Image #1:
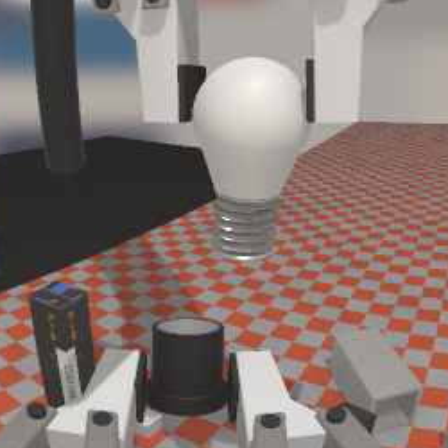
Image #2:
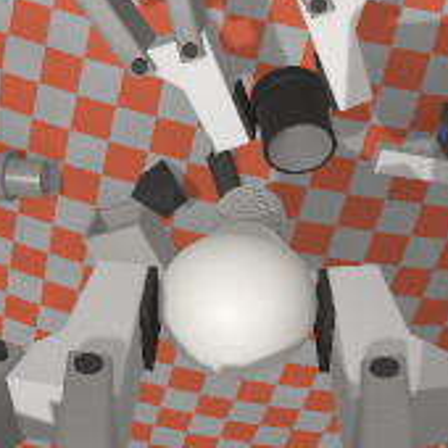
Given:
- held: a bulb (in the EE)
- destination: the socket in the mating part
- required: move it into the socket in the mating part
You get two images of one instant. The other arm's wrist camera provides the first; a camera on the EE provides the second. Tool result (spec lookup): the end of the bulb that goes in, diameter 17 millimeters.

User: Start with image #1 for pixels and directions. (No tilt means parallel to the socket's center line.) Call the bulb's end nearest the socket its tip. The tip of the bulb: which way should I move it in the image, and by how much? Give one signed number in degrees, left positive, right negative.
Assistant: -3°
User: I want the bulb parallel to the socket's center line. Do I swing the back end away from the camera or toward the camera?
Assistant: away
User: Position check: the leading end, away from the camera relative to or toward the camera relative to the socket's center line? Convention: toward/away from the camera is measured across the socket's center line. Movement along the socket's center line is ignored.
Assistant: toward
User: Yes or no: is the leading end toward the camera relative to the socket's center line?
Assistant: yes
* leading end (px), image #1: (242, 249)
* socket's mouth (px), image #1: (188, 326)
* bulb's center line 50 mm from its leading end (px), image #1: (255, 62)
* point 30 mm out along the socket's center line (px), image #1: (190, 224)
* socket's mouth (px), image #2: (300, 148)
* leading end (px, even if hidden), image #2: (251, 212)
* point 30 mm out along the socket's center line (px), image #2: (318, 229)
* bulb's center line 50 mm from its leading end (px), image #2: (230, 349)
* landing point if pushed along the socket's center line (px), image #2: (244, 150)
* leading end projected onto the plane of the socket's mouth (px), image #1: (240, 331)
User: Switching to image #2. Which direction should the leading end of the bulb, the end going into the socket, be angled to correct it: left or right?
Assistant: left
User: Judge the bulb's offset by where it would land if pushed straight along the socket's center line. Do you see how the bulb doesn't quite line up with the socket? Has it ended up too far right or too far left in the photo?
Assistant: It's ended up too far left.
